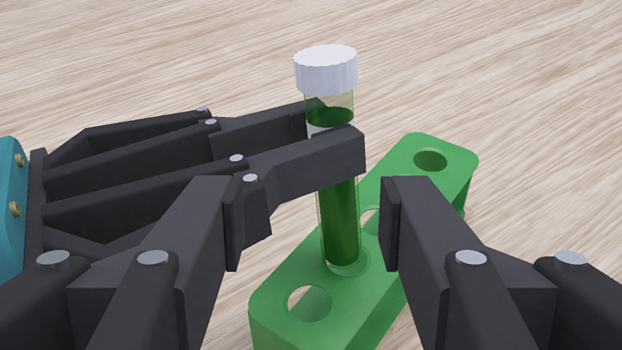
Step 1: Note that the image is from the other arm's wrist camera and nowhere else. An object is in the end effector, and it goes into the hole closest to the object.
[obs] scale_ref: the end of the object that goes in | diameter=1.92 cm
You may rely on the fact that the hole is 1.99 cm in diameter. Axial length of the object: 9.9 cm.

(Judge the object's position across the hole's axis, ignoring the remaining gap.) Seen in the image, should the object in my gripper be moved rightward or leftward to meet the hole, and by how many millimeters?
Rightward, 2.1 mm
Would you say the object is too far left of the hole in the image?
Yes
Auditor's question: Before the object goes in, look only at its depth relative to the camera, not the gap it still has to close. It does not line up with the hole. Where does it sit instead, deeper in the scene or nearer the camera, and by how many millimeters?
Nearer the camera, 1.3 mm
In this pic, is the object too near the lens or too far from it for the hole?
Too near
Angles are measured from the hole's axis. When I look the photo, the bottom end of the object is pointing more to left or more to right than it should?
right
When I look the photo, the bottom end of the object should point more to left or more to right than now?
left
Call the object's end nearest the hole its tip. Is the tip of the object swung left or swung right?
It's swung right.
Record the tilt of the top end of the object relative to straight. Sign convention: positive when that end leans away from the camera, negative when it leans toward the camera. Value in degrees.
9.0°
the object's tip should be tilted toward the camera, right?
no
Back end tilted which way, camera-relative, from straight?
Away from the camera.
